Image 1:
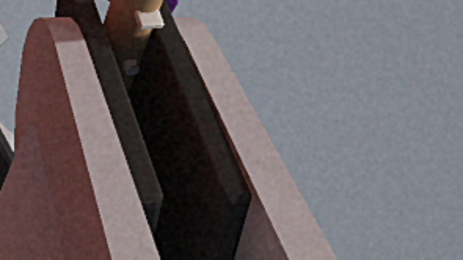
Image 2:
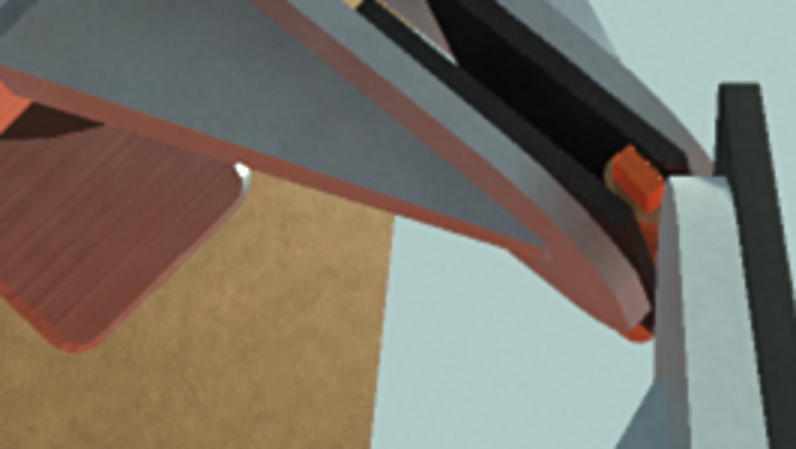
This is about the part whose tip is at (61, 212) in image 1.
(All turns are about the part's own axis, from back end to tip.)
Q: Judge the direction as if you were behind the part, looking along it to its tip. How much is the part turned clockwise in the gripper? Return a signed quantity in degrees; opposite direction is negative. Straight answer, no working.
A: -6
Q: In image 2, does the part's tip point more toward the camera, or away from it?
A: Toward
